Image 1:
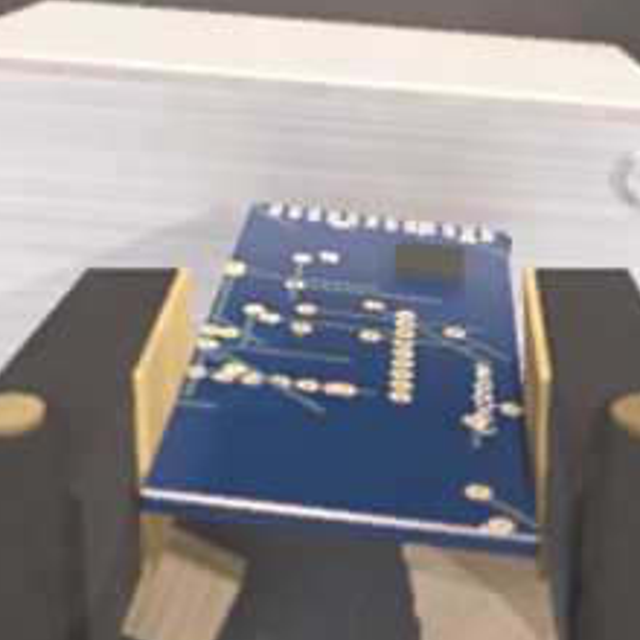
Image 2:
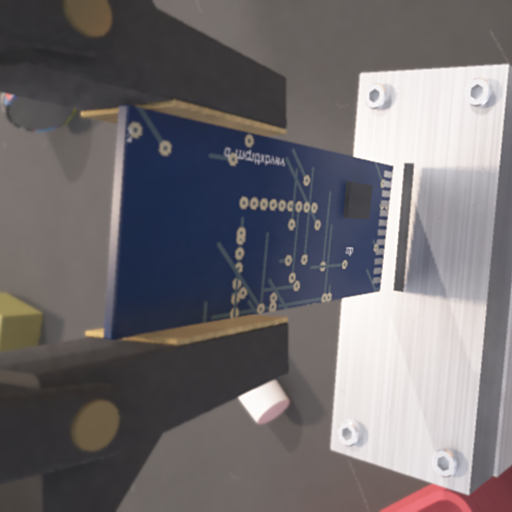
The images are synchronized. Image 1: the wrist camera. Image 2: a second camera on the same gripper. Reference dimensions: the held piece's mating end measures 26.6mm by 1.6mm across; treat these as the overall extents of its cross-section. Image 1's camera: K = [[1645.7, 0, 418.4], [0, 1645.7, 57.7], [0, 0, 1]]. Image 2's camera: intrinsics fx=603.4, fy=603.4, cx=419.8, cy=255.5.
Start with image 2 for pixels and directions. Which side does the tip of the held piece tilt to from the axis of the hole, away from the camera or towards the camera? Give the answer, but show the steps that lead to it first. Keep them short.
Tip at (384, 228)
50 mm back along its center line: (211, 225)
If it were straight, that would be at (185, 215)
The difference has a component of 24.8 px towards the camera
At about 4.98 px/mm, that's 24.8 / 4.98 = 5.0 mm
Its rear end leans asin(5.0 / 50) = 6° that way, so its tip points away from the camera
Answer: away
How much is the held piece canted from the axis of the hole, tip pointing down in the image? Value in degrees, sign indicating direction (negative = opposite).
-1
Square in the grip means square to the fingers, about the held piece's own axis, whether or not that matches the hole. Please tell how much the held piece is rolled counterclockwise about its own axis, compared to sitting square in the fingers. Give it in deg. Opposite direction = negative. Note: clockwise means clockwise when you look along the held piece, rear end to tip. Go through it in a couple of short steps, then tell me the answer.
Across its tip, its midline runs from (377, 291) to (390, 165)
Square in the fingers, that would run from (384, 291) to (383, 165)
So it's rolled about 7° clockwise
Answer: -7
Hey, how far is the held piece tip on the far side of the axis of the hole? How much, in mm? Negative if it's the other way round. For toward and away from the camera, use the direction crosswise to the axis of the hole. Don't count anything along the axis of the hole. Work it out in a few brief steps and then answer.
Image 2: tip at (384, 228), hole at (403, 227)
Image 1: tip at (378, 223), hole at (382, 238)
Let g be the gap along the axis, d the offset away from image 2's camera, and s the offset downward in image 2
s ≈ 0.6 mm
In image 2 it looks 4.1 mm out along the axis: 0.52 g + 0.85 d = 4.1
In image 1 it looks -1.5 mm out along the axis: 0.22 g - 0.98 d - 0.02 s = -1.5
Solving: g = 4.0 mm, d = 2.4 mm
Answer: 2.4
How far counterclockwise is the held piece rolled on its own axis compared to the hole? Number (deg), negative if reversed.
-2
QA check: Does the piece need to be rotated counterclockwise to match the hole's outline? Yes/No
Yes
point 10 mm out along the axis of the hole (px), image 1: (381, 260)
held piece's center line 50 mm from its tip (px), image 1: (352, 428)
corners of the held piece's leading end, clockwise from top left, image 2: (387, 165), (394, 165), (380, 291), (374, 290)
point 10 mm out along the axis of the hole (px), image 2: (377, 225)
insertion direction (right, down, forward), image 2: [0.50, 0.00, 0.87]
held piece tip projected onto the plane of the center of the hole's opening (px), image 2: (393, 229)
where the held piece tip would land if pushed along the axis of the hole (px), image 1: (378, 215)
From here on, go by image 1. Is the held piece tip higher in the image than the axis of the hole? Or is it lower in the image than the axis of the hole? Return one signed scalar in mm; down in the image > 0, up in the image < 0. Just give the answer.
-2.5
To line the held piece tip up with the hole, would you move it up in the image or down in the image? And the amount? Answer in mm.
down, 2.5 mm
